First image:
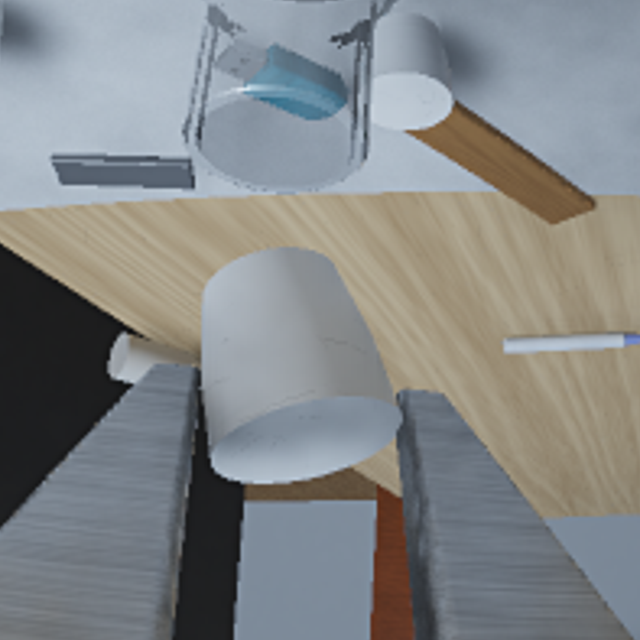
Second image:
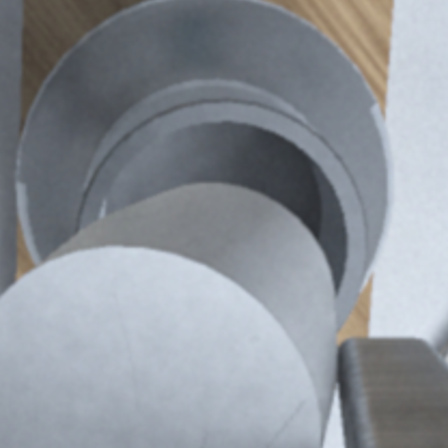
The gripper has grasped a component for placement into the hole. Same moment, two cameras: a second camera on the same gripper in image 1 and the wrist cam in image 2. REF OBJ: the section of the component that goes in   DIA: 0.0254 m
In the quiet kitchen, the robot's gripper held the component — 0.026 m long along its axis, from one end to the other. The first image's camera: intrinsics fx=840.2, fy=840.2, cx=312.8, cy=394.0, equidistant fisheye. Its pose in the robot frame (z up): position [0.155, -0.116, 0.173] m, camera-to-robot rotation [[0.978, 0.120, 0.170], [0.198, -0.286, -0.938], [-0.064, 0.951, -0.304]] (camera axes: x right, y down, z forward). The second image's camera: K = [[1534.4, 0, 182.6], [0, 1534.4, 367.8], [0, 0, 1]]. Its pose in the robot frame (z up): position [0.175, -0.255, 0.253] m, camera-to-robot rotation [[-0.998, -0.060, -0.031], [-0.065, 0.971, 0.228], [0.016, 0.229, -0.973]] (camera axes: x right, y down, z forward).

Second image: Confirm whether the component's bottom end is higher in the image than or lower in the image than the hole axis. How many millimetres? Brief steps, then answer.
Leading end at (217, 297), hole at (222, 248)
Gap along the axis ≈ 26.3 mm
Pushed straight in, it lands at (207, 250)
Its miss has a component of 2.4 px toward the bottom of the picture
Scale that way ≈ 9.5 px/mm
Offset = 2.4 / 9.5 = 0.3 mm
=> 0.3 mm lower
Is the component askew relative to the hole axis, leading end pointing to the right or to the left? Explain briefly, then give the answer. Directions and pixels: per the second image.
Leading end at (217, 297)
20 mm back along its center line: (158, 389)
If it were straight, that would be at (227, 346)
The difference has a component of 68.8 px to the left
At about 13.23 px/mm, that's 68.8 / 13.23 = 5.2 mm
Its back end leans asin(5.2 / 20) = 15° that way, so its leading end points to the right
=> right
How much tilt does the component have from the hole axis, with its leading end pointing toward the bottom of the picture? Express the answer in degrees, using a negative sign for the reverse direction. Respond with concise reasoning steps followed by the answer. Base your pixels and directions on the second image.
Leading end at (217, 297)
20 mm back along its center line: (158, 389)
If it were straight, that would be at (227, 346)
The difference has a component of 46.6 px toward the bottom of the picture
At about 12.88 px/mm, that's 46.6 / 12.88 = 3.6 mm
Its back end leans asin(3.6 / 20) = 10° that way, so its leading end points toward the top of the picture
=> -10
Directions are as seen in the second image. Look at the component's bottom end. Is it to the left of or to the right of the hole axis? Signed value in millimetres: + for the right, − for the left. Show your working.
Leading end at (217, 297), hole at (222, 248)
Gap along the axis ≈ 26.3 mm
Pushed straight in, it lands at (207, 250)
Its miss has a component of 14.1 px to the left
Scale that way ≈ 9.58 px/mm
Offset = 14.1 / 9.58 = 1.5 mm
=> -1.5
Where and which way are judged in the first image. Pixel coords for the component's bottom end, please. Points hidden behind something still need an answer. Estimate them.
(270, 289)
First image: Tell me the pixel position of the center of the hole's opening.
(275, 145)
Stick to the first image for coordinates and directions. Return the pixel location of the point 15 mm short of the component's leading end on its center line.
(291, 376)
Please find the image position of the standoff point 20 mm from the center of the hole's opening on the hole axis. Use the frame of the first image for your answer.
(264, 252)
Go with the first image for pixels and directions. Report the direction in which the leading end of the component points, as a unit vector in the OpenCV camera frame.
[-0.22, -0.87, 0.43]
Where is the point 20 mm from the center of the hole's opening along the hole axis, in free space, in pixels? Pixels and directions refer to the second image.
(231, 281)
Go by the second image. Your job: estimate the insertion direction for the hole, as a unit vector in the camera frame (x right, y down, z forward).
[-0.02, -0.23, 0.97]
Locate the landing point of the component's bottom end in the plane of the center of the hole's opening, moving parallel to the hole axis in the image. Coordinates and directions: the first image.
(284, 145)
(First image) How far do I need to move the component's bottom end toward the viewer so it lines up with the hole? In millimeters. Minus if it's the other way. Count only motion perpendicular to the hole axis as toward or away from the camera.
-0.2
